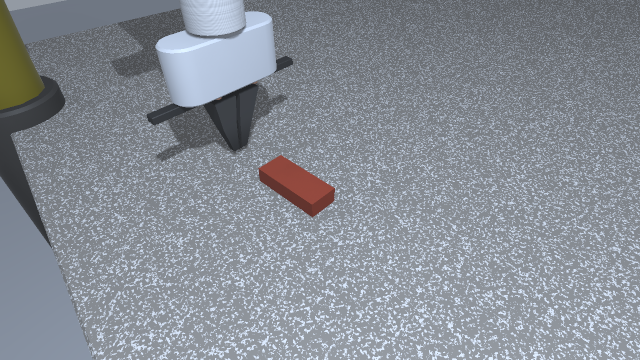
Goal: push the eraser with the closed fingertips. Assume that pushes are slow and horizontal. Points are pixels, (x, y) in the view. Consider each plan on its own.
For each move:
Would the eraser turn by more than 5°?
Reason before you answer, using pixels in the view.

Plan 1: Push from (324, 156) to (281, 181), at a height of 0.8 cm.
Center of mass: (295, 184)
Looking along the push, its line passes 0.9 cm right of the center of mass.
Pushing on the right turns it counterclockwise.
Answer: Yes.

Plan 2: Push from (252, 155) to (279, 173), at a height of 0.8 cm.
Center of mass: (295, 184)
The line of the push goes through the center of mass.
That leaves almost no lever to turn it.
Answer: No.

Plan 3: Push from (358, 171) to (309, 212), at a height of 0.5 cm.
Center of mass: (295, 184)
Looking along the push, its line passes 2.8 cm left of the center of mass.
Pushing on the left turns it clockwise.
Answer: Yes.

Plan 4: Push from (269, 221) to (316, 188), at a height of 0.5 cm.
Center of mass: (295, 184)
Looking along the push, its line passes 1.3 cm right of the center of mass.
Pushing on the right turns it counterclockwise.
Answer: Yes.

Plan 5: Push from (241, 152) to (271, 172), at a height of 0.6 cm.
Center of mass: (295, 184)
Looking along the push, its line passes 0.3 cm right of the center of mass.
That leaves almost no lever to turn it.
Answer: No.

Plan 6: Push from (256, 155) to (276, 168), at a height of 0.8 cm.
Center of mass: (295, 184)
Looking along the push, its line passes 0.2 cm left of the center of mass.
That leaves almost no lever to turn it.
Answer: No.
